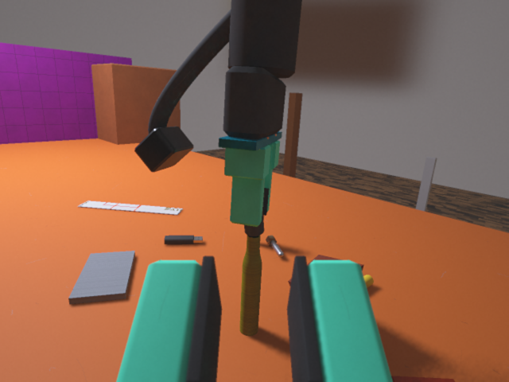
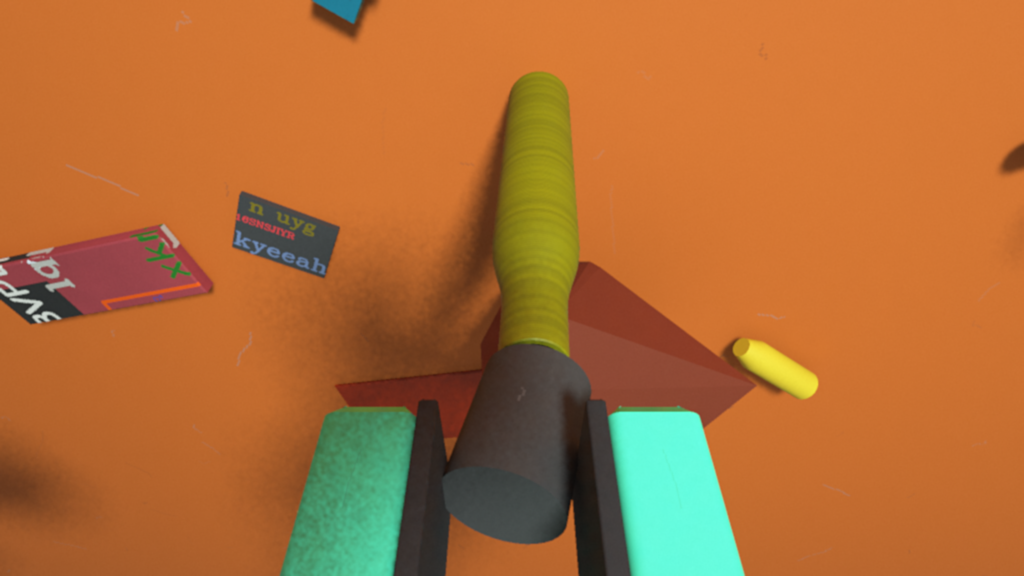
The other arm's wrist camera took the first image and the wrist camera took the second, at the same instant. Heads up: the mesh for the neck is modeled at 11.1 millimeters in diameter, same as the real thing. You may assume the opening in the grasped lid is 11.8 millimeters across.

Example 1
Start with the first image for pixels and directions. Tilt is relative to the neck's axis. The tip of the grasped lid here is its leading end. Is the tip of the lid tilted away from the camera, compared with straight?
Yes
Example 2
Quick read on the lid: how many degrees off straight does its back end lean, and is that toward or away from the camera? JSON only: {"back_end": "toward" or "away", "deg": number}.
{"back_end": "toward", "deg": 11}
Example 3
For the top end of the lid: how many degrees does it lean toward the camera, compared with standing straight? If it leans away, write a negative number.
+11°
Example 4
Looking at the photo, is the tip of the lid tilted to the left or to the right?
To the right.
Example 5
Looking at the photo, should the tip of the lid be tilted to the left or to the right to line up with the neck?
To the left.
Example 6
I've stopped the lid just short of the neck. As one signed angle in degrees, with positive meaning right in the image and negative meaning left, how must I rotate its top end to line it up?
7°
